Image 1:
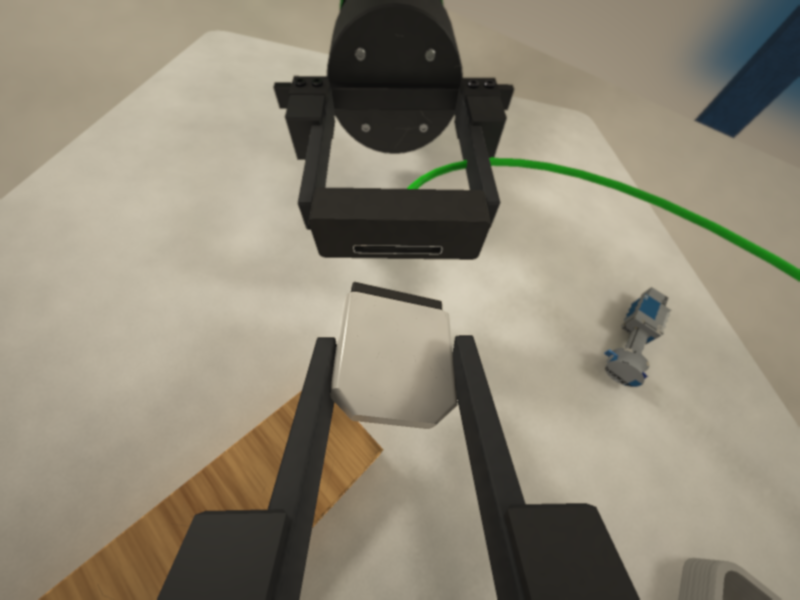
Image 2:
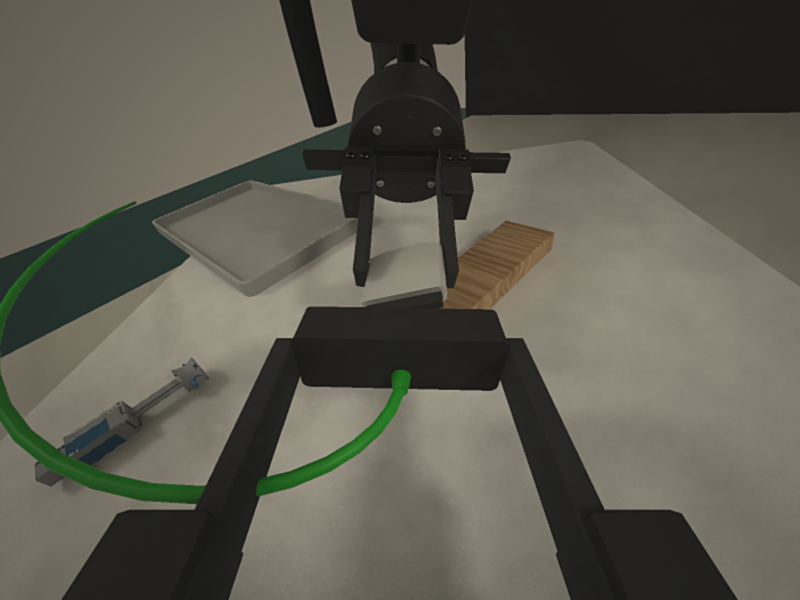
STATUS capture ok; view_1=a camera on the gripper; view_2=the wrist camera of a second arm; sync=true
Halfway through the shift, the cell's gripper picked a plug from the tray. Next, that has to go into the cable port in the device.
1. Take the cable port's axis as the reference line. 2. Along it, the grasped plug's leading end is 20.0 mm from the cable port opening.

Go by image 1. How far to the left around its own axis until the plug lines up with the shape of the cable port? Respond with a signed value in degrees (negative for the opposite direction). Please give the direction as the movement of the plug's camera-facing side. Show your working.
Across its leading end, its midline runs from (352, 284) to (440, 303)
Matched to the cable port, that would run from (351, 292) to (444, 295)
So it's rolled about 17° to the right
Answer: 17

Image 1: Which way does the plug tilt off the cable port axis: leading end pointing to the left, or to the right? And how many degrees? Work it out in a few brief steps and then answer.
Leading end at (397, 294)
30 mm back along its center line: (395, 370)
If it were straight, that would be at (397, 374)
The difference has a component of 1.9 px to the left
At about 3.17 px/mm, that's 1.9 / 3.17 = 0.6 mm
Its rear end leans asin(0.6 / 30) = 1° that way, so its leading end points to the right
Answer: right, 1°

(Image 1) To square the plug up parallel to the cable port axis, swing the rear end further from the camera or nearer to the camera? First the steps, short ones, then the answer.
Leading end at (397, 294)
30 mm back along its center line: (395, 370)
If it were straight, that would be at (397, 374)
The difference has a component of 3.4 px nearer to the camera
At about 0.94 px/mm, that's 3.4 / 0.94 = 3.6 mm
Its rear end leans asin(3.6 / 30) = 7° that way, so its leading end points further from the camera
Answer: further

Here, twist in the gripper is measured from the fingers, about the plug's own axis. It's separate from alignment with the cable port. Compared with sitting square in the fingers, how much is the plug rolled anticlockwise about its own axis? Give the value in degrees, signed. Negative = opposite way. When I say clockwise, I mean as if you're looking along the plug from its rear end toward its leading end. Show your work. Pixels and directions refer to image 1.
Across its leading end, its midline runs from (352, 284) to (440, 303)
Square in the fingers, that would run from (351, 293) to (444, 295)
So it's rolled about 18° clockwise
Answer: -18
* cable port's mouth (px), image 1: (397, 249)
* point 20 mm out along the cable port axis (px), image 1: (397, 292)
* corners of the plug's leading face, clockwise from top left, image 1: (353, 280), (442, 300), (438, 306), (350, 287)
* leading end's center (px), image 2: (402, 311)
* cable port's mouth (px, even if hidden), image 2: (402, 342)
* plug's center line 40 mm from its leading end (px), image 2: (406, 257)
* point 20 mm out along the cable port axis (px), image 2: (403, 310)
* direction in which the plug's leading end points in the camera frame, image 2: [-0.05, 0.68, -0.73]
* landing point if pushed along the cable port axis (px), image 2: (401, 344)
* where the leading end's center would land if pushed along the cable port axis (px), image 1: (398, 251)
